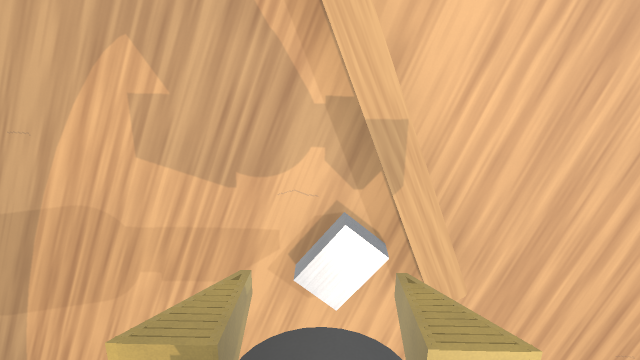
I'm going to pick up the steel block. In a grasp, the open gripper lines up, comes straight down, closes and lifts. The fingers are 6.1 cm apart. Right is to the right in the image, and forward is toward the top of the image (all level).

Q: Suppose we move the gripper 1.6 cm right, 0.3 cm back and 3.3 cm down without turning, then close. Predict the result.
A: The fingers miss it, and close on air.

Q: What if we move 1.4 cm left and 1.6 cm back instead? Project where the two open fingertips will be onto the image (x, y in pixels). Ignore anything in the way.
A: [221, 313] and [360, 316]

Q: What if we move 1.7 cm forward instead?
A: [249, 245] and [397, 248]
